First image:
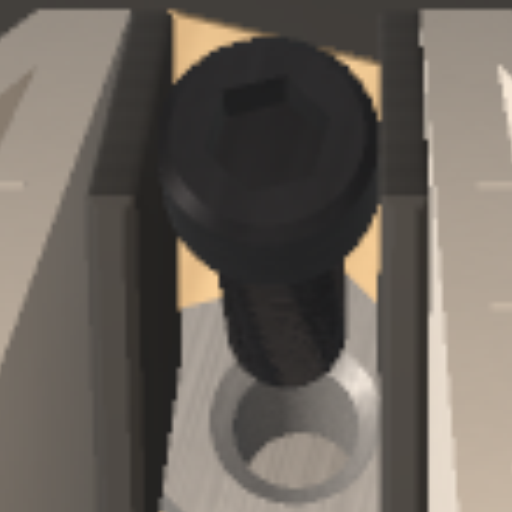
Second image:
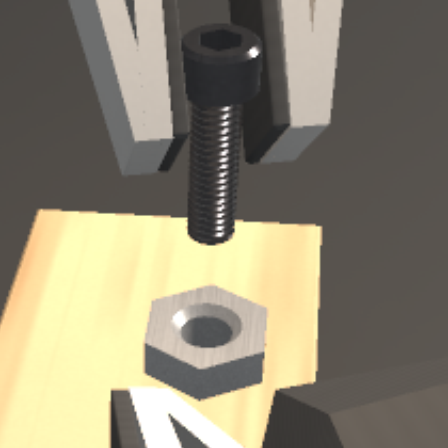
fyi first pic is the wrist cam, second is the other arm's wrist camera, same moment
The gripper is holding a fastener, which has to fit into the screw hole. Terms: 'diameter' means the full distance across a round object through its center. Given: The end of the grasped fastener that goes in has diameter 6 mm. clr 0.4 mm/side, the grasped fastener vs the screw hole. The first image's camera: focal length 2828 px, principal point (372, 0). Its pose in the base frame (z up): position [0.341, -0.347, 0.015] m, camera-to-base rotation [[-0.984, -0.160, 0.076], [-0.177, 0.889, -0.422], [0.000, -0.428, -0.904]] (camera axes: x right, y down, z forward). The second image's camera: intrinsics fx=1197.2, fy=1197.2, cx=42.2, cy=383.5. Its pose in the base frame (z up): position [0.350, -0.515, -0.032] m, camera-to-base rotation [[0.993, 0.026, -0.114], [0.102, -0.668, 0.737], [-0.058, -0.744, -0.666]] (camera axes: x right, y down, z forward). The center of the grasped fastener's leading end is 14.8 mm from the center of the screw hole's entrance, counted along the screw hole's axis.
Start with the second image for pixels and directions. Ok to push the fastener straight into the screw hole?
Yes. It's lined up and straight, so slide it straight in.
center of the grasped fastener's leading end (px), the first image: (288, 333)
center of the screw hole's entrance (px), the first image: (295, 419)
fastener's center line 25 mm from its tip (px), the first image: (267, 139)
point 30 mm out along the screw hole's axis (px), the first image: (279, 221)
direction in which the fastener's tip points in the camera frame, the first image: [0.01, 0.43, 0.90]
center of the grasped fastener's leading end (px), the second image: (210, 232)
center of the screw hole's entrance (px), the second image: (206, 325)
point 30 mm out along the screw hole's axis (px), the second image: (215, 124)
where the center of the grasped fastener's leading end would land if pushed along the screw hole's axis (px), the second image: (206, 324)
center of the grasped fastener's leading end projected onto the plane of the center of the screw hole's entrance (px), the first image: (295, 421)
